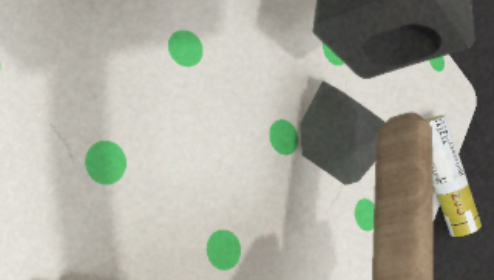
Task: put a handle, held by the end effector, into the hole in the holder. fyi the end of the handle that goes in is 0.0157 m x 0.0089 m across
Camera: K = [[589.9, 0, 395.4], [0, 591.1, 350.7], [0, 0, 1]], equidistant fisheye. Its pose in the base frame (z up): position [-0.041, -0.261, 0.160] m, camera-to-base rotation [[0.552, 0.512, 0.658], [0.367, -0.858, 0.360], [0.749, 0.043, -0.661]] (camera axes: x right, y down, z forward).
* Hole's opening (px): (402, 45)
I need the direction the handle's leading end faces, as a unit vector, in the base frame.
[-0.37, 0.92, -0.15]
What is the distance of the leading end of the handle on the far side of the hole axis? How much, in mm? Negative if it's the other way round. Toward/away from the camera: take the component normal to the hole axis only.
17.3
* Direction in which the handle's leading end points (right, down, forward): [0.02, -0.98, 0.19]
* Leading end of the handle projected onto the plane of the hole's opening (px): (404, 84)
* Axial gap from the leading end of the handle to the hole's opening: 11.9 mm
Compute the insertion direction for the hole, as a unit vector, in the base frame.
[-0.37, 0.92, -0.15]
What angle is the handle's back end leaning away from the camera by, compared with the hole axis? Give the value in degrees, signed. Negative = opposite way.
0.0
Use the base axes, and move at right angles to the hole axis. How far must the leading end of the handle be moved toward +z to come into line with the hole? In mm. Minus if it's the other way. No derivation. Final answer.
10.4
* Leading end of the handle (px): (404, 119)
